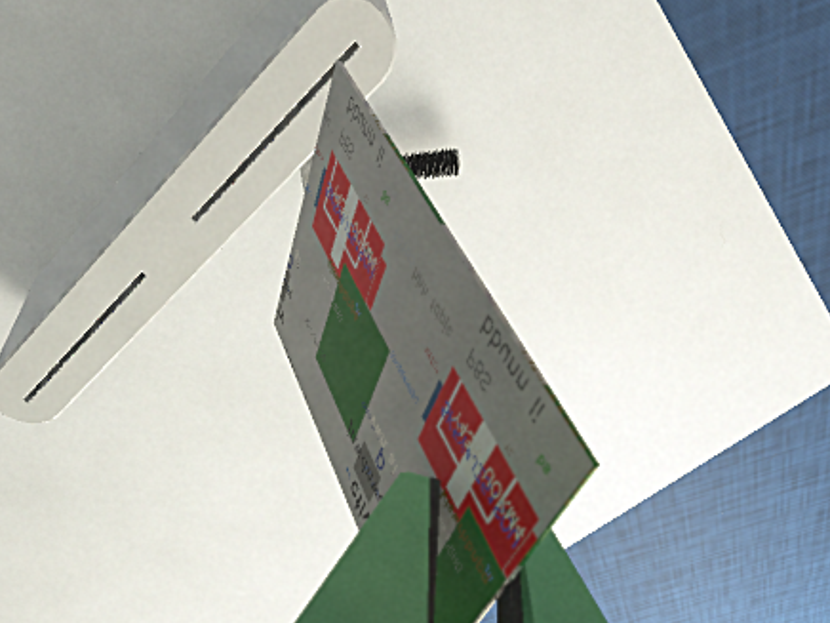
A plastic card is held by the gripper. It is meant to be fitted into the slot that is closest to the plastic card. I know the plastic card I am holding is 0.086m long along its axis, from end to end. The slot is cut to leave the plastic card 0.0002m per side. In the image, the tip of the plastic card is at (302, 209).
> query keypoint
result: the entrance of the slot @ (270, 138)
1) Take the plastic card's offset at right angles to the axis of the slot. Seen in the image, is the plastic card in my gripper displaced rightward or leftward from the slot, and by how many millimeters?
Rightward, 6.9 mm
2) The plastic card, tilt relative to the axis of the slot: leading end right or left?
left
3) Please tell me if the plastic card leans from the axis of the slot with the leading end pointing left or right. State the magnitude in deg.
left, 17°
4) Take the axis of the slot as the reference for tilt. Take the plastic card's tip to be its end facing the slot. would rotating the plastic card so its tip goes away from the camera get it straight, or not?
yes
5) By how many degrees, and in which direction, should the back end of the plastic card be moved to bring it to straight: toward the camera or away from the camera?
8°, toward the camera
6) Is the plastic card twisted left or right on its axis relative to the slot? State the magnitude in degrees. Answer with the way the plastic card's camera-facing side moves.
left, 30°
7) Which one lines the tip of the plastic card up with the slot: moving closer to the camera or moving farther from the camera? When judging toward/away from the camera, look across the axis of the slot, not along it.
farther
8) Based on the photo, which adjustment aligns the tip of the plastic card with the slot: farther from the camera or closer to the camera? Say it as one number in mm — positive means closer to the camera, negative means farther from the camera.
-1.8
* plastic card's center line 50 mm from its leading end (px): (397, 401)
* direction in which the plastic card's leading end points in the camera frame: [-0.40, -0.78, 0.48]
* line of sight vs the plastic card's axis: 37°
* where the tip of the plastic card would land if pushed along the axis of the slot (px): (302, 134)
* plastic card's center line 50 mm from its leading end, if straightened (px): (302, 370)
